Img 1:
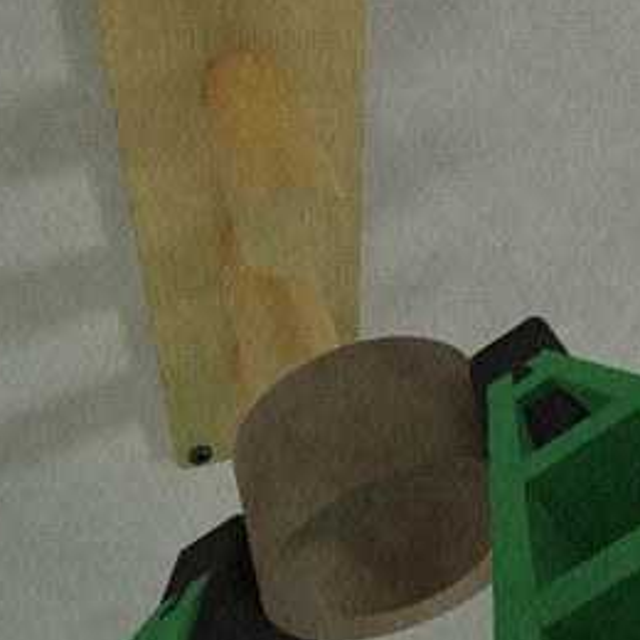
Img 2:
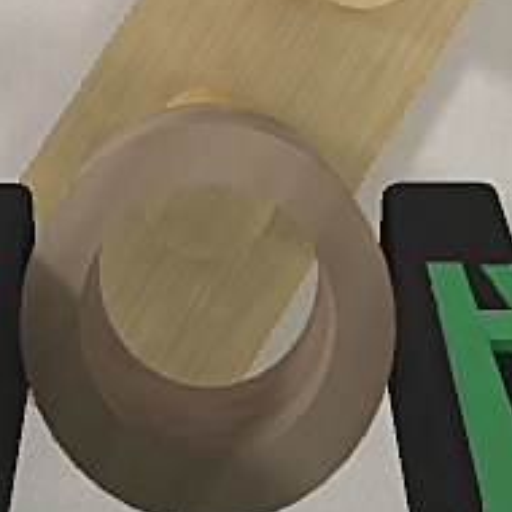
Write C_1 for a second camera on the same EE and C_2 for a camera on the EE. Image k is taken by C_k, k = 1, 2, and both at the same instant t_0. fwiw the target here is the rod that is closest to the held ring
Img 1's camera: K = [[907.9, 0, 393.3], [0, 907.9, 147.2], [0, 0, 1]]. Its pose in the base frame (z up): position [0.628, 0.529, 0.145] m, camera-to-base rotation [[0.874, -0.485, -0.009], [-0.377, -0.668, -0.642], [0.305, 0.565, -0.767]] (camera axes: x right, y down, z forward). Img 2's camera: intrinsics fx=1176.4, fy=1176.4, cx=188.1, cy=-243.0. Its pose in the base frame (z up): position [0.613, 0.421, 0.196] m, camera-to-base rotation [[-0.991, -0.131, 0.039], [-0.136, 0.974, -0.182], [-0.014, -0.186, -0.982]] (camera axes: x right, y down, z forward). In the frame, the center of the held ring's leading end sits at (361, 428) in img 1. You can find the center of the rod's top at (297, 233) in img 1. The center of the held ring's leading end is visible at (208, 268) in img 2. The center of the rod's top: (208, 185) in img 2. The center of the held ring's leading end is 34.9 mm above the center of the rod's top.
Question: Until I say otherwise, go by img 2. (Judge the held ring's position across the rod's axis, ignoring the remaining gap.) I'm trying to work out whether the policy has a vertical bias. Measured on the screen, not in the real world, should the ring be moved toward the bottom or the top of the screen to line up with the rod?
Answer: Top

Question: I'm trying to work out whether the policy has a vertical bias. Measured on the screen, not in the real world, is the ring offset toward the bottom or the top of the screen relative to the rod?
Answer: Bottom

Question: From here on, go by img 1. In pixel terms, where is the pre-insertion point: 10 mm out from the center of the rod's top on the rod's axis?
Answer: (314, 281)

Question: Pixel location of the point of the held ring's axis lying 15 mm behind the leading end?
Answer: (405, 550)

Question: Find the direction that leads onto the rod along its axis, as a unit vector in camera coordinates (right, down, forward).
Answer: [-0.31, -0.56, 0.77]

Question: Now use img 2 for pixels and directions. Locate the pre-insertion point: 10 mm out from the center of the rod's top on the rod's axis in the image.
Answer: (208, 201)

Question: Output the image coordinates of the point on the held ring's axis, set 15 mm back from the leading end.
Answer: (207, 316)

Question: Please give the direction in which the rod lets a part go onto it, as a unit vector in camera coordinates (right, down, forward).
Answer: [0.01, 0.19, 0.98]

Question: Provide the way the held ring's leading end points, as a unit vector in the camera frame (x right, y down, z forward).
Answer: [0.02, 0.18, 0.98]

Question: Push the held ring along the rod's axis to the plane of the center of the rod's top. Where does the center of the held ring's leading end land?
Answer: (207, 197)

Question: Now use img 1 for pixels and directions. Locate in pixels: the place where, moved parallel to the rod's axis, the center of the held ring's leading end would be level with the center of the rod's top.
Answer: (292, 228)
